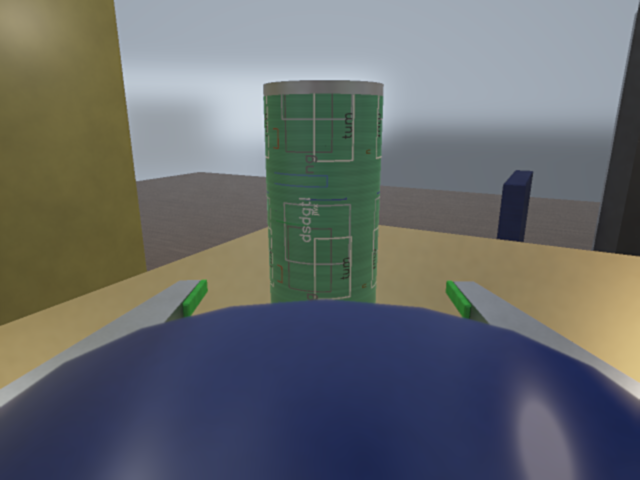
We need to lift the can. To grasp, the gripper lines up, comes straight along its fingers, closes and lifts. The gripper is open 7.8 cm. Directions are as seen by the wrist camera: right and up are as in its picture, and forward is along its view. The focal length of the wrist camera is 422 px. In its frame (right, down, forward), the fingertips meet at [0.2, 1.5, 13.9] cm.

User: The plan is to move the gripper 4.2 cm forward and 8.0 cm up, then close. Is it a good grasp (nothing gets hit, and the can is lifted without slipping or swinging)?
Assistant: Yes.
